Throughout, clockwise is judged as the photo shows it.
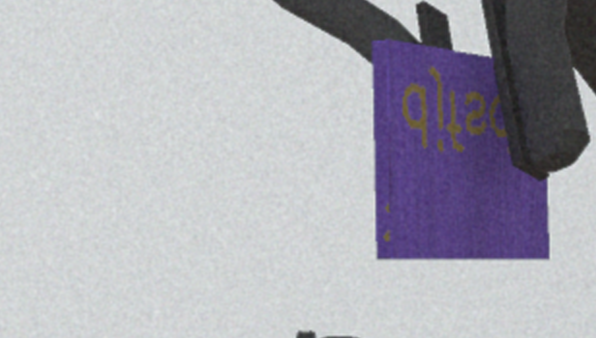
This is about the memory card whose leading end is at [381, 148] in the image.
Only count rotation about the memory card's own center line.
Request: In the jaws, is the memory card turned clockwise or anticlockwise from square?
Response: Clockwise
